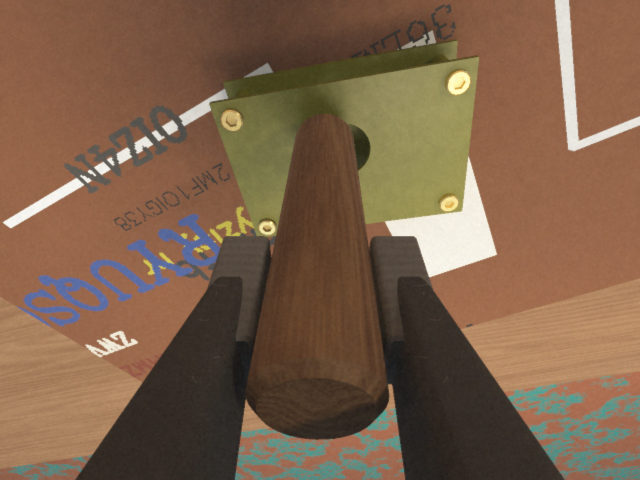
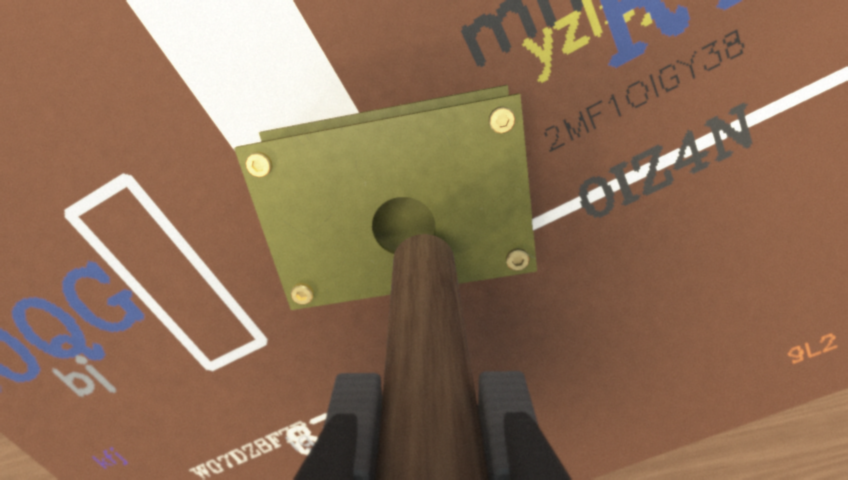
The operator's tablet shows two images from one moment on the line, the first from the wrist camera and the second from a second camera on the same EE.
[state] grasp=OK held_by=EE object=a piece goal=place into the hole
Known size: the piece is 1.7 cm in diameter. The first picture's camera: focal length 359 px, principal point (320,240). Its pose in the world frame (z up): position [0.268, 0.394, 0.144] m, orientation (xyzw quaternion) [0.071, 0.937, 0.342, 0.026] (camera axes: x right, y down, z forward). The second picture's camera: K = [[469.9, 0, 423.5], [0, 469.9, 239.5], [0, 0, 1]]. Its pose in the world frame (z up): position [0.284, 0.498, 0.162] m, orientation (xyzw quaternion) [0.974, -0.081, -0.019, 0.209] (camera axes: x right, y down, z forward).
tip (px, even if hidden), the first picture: (324,141)
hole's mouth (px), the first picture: (341,150)
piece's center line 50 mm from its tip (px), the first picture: (321,247)
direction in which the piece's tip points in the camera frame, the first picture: [0.02, -0.61, 0.79]
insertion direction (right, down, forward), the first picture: [0.00, -0.64, 0.77]
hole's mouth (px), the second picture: (403,227)
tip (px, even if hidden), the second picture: (423,259)
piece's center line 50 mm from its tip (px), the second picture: (428,391)
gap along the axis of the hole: 7.3 mm
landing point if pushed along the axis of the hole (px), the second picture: (423,247)
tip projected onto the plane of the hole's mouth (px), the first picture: (324,130)

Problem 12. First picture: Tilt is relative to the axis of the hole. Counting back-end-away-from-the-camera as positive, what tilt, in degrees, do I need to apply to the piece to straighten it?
3 degrees

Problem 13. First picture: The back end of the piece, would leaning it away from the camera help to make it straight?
Yes

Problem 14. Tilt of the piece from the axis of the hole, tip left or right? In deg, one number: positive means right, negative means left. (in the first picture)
1

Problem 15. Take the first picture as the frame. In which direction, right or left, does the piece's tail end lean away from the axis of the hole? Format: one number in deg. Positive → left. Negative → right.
1

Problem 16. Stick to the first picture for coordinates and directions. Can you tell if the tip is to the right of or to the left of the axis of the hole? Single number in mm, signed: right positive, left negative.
-5.1

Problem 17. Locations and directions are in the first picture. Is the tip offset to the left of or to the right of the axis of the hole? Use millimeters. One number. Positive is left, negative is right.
5.1

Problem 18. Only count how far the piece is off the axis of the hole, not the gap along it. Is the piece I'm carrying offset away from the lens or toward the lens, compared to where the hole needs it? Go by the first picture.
It's offset toward the lens.

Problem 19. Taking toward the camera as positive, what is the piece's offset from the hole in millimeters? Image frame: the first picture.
7.2 mm
